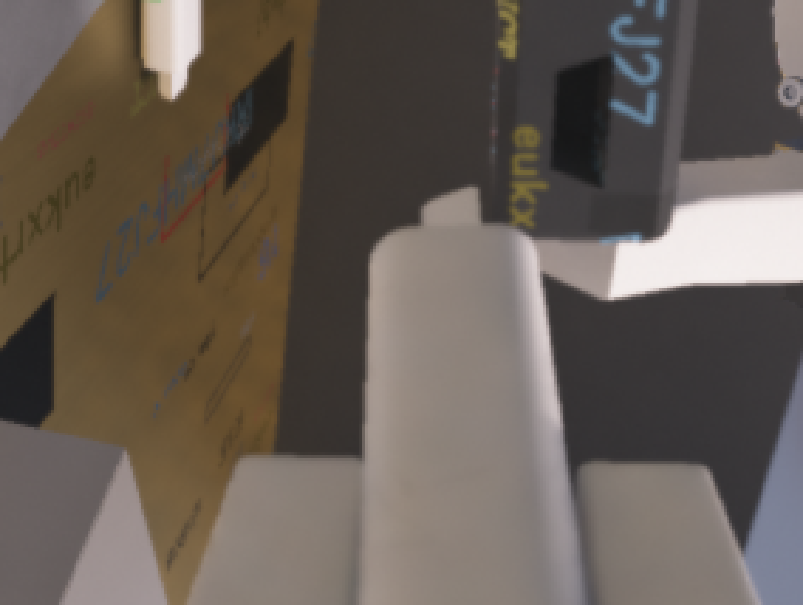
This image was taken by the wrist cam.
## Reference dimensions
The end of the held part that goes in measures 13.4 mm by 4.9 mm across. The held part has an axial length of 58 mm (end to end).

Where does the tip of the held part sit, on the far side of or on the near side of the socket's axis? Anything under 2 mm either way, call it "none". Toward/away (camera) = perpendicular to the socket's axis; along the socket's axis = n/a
far side
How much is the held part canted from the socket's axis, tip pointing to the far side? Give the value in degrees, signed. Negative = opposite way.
-9
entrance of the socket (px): (581, 121)
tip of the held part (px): (450, 234)
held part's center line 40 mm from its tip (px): (469, 580)
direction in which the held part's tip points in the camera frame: [-0.03, -0.56, 0.83]
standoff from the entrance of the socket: 7.6 mm
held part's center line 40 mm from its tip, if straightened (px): (435, 511)
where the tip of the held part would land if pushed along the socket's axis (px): (452, 200)
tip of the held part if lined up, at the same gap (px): (587, 152)
